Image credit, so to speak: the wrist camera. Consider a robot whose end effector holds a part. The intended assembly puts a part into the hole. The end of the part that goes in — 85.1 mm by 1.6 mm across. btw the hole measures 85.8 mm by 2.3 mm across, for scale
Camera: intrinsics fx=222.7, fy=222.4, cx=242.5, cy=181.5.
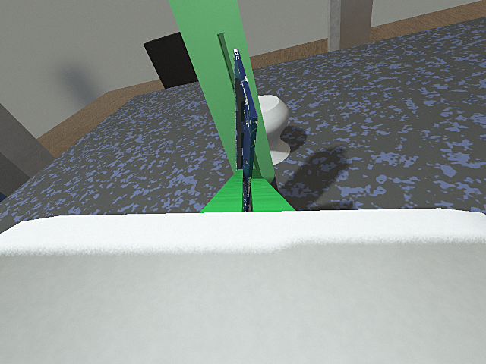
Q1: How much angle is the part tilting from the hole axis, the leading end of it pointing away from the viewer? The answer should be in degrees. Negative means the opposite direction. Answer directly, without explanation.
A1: -20
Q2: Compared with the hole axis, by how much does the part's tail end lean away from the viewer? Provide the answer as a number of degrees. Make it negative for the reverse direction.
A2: 20
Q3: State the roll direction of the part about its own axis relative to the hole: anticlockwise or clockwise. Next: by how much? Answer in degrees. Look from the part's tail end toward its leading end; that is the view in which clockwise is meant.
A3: clockwise, 13°
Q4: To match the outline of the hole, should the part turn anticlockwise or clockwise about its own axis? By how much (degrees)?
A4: anticlockwise, 13°
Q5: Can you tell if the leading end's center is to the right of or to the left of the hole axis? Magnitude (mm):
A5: left, 4.9 mm
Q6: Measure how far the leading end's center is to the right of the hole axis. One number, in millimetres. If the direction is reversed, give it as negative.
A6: -4.9
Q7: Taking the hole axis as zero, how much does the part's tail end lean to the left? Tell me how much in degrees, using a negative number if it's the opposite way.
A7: -6
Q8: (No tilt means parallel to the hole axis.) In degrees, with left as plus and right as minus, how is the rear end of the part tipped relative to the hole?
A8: -6°
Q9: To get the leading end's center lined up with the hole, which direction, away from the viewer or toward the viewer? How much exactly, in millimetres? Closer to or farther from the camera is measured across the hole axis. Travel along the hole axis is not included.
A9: away, 1.8 mm
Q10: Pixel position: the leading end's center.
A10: (236, 134)
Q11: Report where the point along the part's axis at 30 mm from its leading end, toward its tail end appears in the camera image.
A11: (248, 187)
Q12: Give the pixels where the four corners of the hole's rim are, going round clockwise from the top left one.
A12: (219, 38), (223, 37), (261, 176), (258, 177)
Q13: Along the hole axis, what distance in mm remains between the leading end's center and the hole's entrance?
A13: 16.2 mm
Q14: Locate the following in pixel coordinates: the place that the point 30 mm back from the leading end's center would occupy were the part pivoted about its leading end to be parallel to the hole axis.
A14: (239, 172)
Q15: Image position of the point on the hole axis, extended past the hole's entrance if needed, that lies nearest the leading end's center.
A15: (246, 137)
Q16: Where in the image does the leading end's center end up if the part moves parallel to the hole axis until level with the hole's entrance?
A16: (235, 120)
